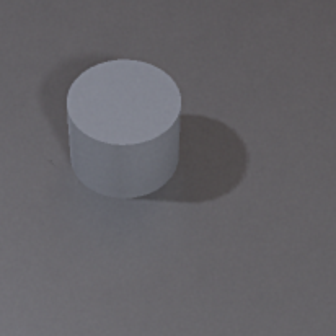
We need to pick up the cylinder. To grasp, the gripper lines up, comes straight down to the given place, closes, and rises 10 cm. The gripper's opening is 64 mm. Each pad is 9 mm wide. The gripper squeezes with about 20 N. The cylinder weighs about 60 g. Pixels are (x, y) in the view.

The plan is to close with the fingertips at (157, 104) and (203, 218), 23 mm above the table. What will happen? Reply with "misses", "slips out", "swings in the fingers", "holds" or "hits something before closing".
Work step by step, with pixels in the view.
Way in: a finger hits the cylinder at (149, 85).
Answer: hits something before closing
